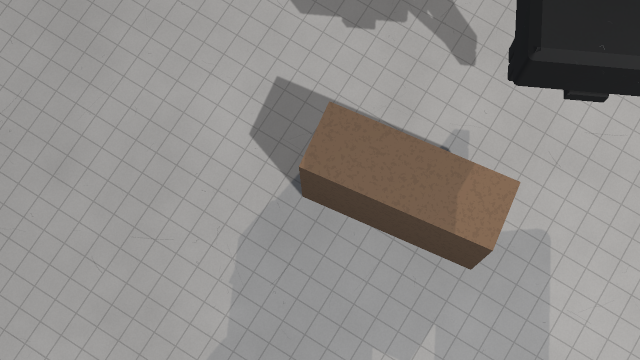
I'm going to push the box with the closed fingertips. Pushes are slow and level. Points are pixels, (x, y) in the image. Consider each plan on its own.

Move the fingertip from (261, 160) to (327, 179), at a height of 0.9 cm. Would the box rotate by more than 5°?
No

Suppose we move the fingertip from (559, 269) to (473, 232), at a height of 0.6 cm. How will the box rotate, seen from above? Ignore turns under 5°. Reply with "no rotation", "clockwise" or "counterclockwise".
no rotation
